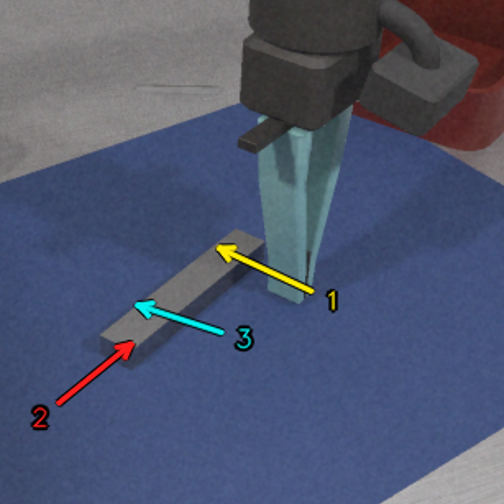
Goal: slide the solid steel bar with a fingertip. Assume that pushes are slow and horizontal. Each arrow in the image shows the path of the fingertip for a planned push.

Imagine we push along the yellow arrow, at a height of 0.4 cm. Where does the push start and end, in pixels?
From [311, 291] to [219, 248]

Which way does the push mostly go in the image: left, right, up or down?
left

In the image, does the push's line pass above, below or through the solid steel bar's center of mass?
Above it

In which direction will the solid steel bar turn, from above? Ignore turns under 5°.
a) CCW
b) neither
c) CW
a
